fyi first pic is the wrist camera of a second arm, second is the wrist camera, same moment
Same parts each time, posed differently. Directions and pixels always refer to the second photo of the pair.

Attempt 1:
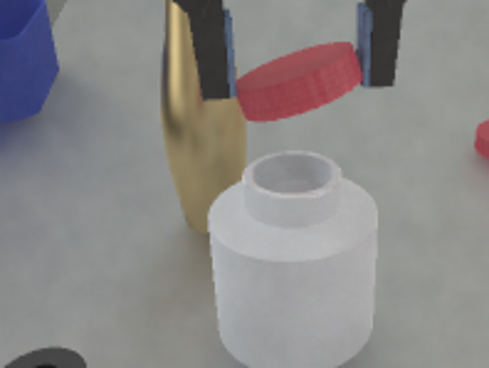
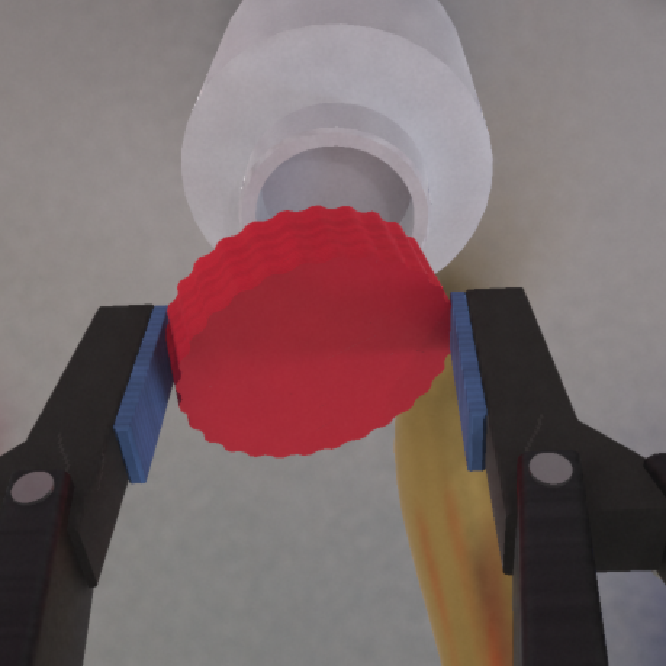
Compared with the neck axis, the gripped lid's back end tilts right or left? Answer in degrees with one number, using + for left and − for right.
-18
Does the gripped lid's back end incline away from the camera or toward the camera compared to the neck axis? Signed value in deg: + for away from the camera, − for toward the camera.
8
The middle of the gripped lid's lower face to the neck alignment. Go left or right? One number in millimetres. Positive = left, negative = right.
-4
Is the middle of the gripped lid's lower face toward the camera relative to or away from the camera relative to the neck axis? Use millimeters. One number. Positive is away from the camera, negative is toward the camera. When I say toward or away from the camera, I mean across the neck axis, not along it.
1

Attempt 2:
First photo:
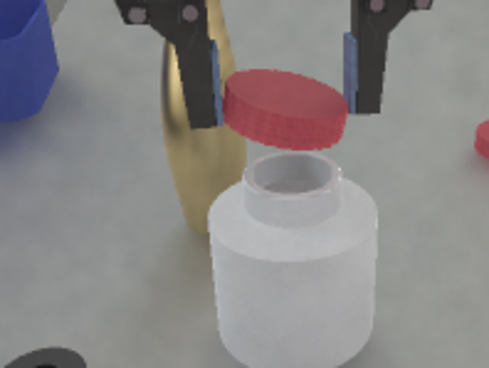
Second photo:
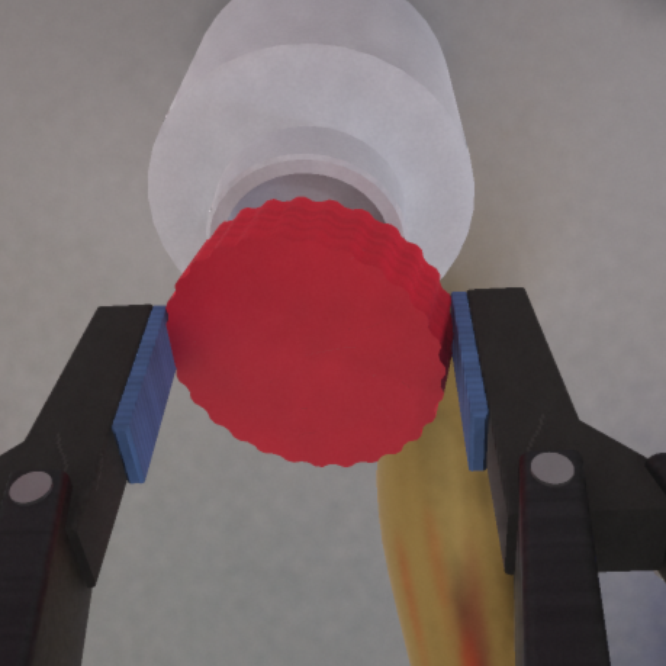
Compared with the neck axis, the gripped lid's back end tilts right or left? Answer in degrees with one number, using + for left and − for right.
13
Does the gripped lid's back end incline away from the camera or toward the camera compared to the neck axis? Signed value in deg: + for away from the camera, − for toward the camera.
1
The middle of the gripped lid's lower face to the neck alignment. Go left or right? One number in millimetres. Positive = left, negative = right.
3

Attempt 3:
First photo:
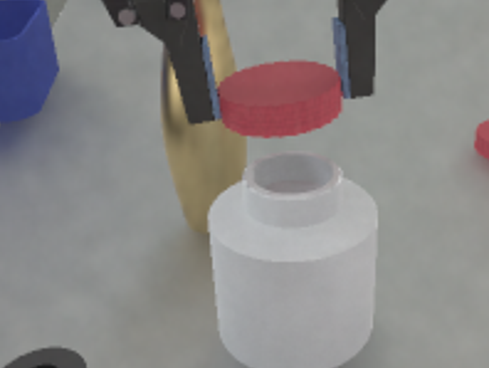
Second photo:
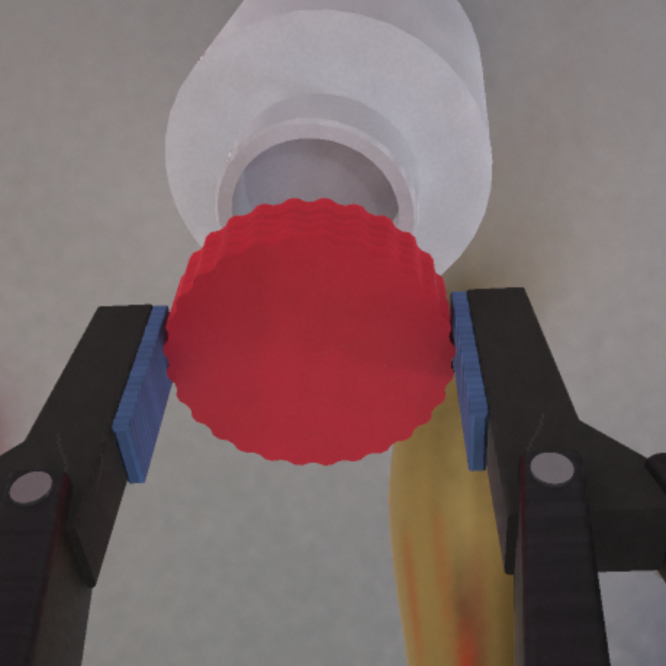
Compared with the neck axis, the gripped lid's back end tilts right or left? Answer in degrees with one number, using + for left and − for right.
-5
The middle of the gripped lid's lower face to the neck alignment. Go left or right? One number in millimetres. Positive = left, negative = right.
4
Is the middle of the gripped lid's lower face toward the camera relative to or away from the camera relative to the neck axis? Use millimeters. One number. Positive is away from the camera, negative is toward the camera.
5

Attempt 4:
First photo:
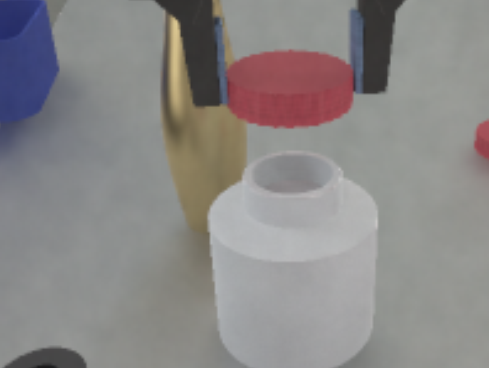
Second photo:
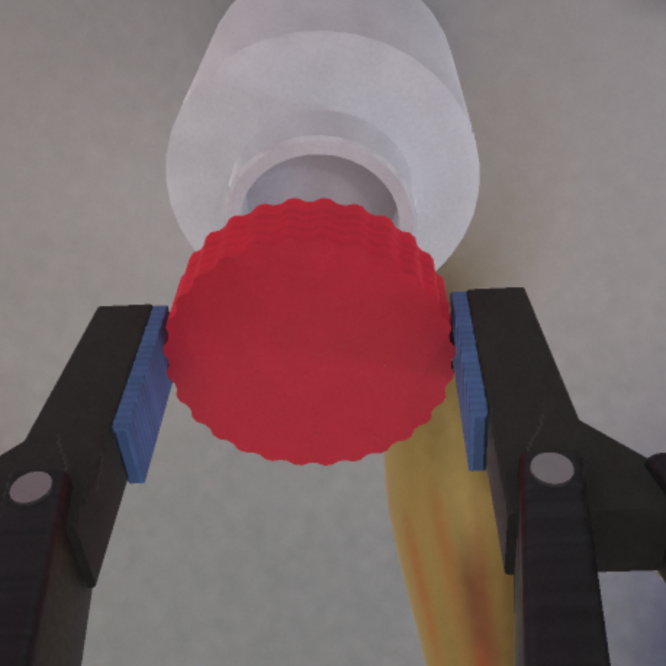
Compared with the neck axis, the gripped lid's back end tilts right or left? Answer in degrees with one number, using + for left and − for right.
0
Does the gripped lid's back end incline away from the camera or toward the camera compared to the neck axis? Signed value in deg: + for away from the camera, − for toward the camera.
0
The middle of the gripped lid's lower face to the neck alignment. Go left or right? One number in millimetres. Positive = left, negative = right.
0
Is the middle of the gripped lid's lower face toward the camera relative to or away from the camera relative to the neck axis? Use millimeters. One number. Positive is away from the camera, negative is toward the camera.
0

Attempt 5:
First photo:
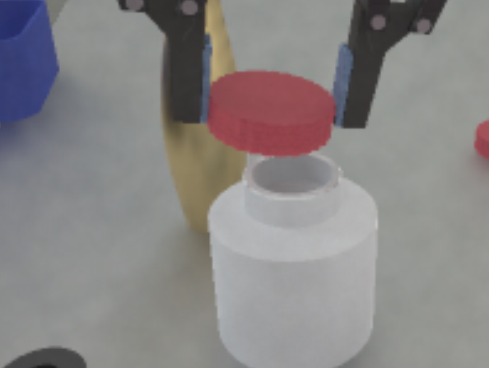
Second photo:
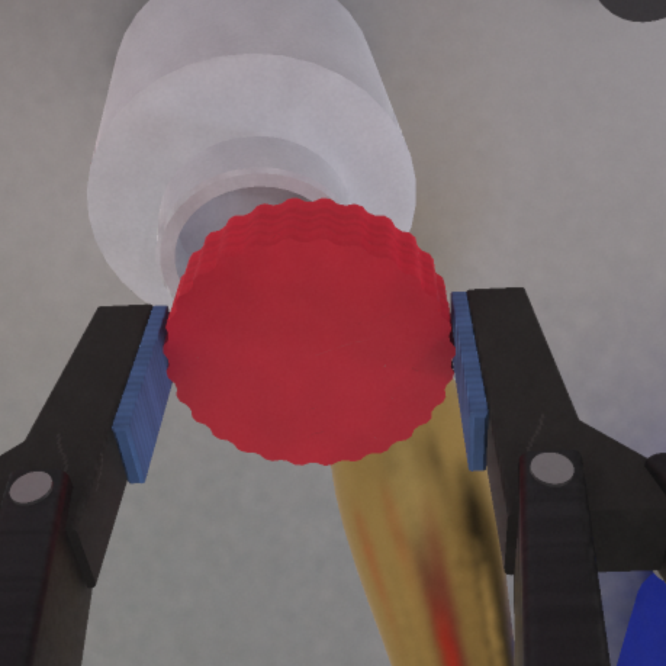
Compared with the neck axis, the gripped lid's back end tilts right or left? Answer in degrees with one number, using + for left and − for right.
8
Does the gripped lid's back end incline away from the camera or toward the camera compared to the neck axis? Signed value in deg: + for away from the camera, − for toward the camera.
-3
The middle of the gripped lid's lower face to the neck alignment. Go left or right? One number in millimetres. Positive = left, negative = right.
8
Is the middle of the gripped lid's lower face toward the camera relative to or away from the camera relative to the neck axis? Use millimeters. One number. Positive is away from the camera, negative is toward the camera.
-2
